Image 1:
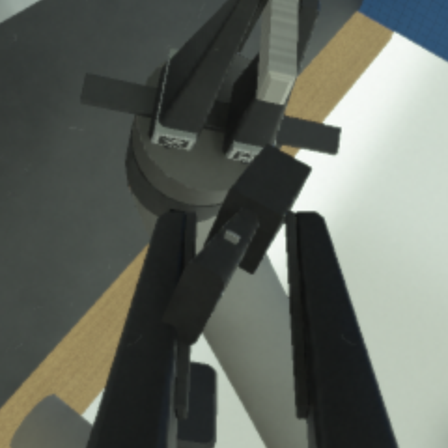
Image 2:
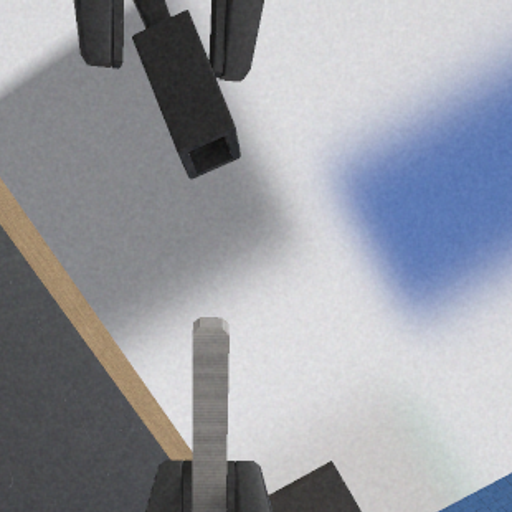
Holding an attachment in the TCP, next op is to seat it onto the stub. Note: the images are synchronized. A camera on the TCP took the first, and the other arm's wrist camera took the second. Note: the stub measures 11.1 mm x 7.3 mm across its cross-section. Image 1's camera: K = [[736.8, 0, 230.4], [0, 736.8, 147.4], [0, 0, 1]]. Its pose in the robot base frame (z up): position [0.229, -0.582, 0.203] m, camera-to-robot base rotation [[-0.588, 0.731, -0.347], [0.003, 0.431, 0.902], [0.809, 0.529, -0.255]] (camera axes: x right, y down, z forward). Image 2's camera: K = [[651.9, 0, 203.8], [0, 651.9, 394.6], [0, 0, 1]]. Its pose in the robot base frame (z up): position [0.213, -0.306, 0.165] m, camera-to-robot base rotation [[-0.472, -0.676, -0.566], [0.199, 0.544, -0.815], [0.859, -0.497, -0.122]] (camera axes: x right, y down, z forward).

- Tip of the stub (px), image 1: [275, 91]
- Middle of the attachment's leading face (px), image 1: [276, 182]
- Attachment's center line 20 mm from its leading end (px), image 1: [247, 223]
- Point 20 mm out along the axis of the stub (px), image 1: [272, 154]
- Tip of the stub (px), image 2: [210, 322]
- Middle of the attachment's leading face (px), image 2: [211, 155]
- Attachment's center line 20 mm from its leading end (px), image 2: [173, 61]
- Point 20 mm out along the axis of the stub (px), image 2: [211, 220]
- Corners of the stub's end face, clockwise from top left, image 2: [200, 317], [221, 317], [222, 327], [199, 327]
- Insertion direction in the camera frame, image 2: [-0.01, 0.94, 0.35]
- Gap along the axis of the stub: 31.6 mm
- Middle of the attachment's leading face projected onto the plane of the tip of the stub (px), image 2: [209, 316]
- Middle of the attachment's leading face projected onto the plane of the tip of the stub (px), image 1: [280, 77]

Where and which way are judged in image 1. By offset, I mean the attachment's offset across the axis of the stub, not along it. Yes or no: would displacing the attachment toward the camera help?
No

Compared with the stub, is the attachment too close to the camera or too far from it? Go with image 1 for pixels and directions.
Too close

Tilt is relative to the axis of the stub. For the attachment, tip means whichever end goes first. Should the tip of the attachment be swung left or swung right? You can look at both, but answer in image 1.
It should be swung left.

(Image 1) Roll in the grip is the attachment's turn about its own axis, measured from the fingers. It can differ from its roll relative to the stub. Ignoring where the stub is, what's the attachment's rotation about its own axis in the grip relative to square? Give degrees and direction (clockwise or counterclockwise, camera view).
23° clockwise

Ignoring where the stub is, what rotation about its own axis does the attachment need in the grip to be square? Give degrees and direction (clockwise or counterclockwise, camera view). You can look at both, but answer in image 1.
23° counterclockwise

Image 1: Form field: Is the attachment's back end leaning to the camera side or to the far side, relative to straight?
The back end leans 28° to the camera side.

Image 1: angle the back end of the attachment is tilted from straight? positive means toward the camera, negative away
+28°

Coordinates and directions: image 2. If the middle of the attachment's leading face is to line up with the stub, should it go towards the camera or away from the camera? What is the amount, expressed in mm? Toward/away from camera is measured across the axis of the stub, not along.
5.2 mm towards

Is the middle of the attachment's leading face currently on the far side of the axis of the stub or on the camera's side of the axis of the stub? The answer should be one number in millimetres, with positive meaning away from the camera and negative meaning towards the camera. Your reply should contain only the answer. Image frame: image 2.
5.2

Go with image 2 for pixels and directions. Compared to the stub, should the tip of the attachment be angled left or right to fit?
Left.
